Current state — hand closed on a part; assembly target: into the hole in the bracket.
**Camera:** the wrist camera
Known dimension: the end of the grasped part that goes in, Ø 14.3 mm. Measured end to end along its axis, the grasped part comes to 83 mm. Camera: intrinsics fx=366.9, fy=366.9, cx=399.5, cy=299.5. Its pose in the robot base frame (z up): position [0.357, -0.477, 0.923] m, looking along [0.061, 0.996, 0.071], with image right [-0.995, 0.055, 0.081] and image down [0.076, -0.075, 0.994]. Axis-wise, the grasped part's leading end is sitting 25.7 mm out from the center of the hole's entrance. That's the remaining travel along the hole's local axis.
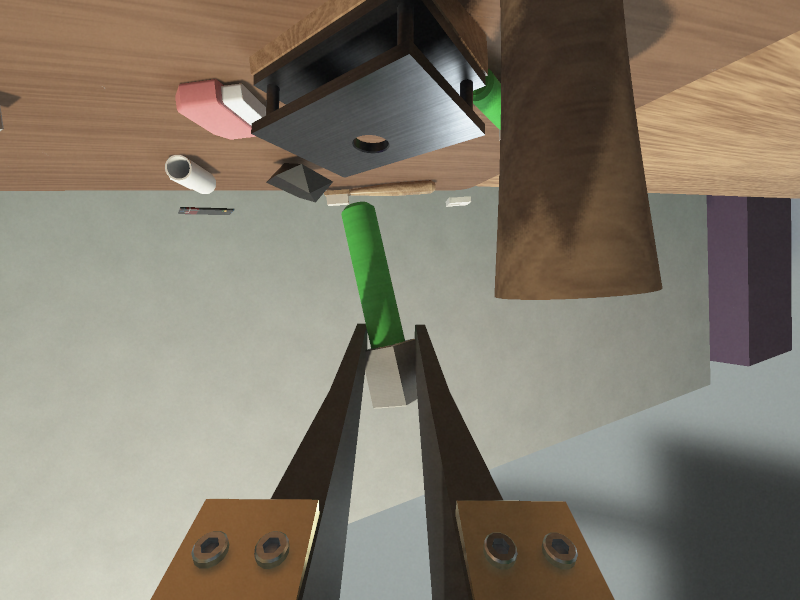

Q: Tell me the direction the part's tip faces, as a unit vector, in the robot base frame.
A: [0.15, 0.12, -0.98]

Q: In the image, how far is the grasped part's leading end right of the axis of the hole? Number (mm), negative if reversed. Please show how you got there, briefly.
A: Tip at (357, 206), hole at (370, 144)
Gap along the axis ≈ 25.7 mm
Pushed straight in, it lands at (358, 147)
Its miss has a component of 12.4 px left
Scale that way ≈ 2.39 px/mm
Offset = 12.4 / 2.39 = 5.2 mm
Answer: -5.2

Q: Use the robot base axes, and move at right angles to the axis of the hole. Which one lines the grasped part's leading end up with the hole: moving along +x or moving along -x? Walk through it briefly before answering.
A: Move right ≈ 5.2 mm, along [-0.98, 0.16, 0.11]
Move farther from the camera ≈ -3.0 mm, along [0.17, 0.98, 0.12]
x: 5.2 × -0.98 + -3.0 × 0.17 = -5.6 mm
Answer: -x

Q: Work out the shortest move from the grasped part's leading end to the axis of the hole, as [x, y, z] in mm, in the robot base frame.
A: [-5.6, -2.1, 0.2]

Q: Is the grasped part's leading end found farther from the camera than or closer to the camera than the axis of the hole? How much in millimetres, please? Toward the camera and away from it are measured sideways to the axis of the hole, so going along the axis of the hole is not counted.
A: farther, 3.0 mm

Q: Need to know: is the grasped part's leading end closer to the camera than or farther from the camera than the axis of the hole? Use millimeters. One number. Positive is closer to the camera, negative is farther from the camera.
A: -3.0

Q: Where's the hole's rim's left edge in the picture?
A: (353, 143)

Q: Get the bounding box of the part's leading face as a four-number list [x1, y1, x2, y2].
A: [345, 201, 368, 211]

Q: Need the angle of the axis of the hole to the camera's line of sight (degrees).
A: 63°

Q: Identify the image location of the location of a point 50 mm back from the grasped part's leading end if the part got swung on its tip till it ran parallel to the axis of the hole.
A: (353, 325)
